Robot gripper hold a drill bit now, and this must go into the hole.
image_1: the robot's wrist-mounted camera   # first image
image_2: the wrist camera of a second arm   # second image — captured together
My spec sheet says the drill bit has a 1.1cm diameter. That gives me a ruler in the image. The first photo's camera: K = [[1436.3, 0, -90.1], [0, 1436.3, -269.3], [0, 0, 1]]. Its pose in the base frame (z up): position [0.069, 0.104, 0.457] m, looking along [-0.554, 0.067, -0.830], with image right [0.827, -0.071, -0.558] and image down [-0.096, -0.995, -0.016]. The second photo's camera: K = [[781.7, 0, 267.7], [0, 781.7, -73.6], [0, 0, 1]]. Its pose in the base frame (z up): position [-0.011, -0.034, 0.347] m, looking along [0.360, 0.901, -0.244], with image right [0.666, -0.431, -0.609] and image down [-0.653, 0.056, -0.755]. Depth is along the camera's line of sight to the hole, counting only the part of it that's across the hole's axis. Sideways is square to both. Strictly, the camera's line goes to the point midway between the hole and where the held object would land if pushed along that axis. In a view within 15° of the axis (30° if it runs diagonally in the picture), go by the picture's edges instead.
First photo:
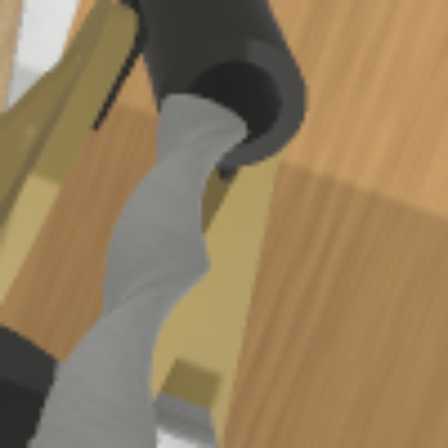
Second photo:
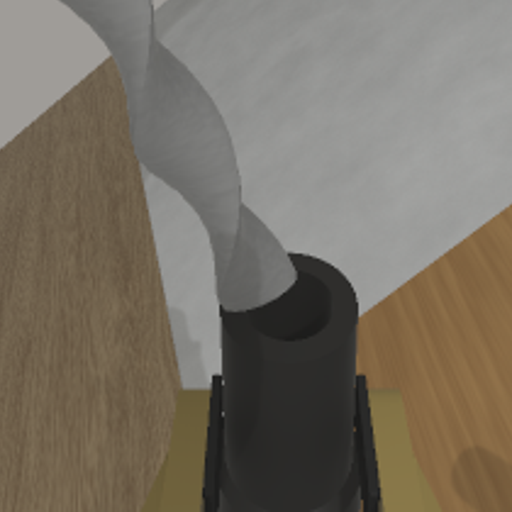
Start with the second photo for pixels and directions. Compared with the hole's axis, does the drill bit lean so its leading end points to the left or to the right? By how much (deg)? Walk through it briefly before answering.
Leading end at [259, 289]
30 mm back along its center line: [177, 131]
If it were straight, that would be at [256, 98]
The difference has a component of 77.2 px to the left
At about 8.31 px/mm, that's 77.2 / 8.31 = 9.3 mm
Its back end leans asin(9.3 / 30) = 18° that way, so its leading end points to the right
Answer: right, 18 degrees

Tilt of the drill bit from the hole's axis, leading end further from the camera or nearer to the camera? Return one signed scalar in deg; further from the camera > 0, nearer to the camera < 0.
9

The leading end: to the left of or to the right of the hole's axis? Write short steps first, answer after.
Leading end at [259, 289], hole at [288, 303]
Gap along the axis ≈ 3.7 mm
Pushed straight in, it lands at [259, 310]
Its miss has a component of 29.1 px to the left
Scale that way ≈ 7.25 px/mm
Offset = 29.1 / 7.25 = 4.0 mm
Answer: left

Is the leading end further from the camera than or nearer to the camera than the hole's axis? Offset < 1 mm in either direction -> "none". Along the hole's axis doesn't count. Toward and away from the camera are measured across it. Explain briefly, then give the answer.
The second photo: leading end at [259, 289], hole at [288, 303]
The first photo: leading end at [205, 116], hole at [232, 103]
Let g be the gap along the axis, d the offset away from the second photo's camera, and s the offset to the right in the second photo
s ≈ -4.0 mm
In the second photo it looks 1.6 mm out along the axis: 0.7 g + 0.71 d + 0.02 s = 1.6
In the first photo it looks 0.5 mm out along the axis: 0.55 g - 0.6 d + 0.58 s = 0.5
Solving: g = 3.7 mm, d = -1.3 mm
Answer: nearer
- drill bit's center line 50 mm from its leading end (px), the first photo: [113, 390]
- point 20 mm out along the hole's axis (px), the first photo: [266, 197]
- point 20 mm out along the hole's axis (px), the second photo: [288, 183]
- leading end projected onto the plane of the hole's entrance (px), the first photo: [200, 100]
